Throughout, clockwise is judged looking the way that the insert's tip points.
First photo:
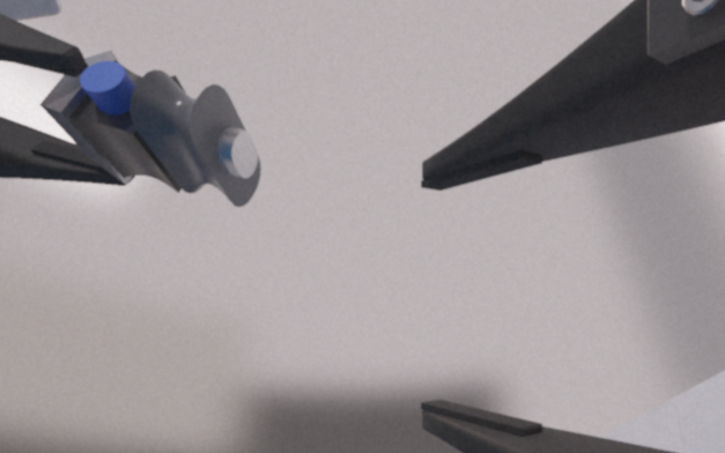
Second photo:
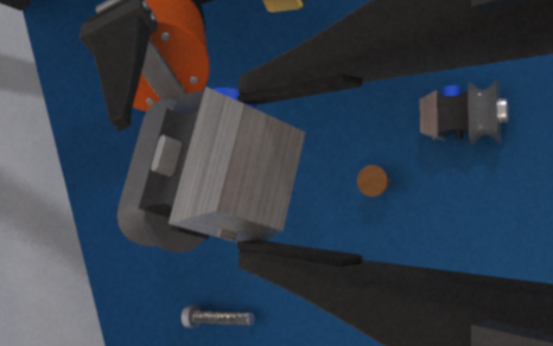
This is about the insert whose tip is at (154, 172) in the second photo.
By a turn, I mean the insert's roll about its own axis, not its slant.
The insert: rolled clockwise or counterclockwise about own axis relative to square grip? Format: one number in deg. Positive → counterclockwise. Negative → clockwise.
-16.8
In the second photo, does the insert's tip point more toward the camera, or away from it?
Away
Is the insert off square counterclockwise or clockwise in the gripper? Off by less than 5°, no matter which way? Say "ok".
Clockwise
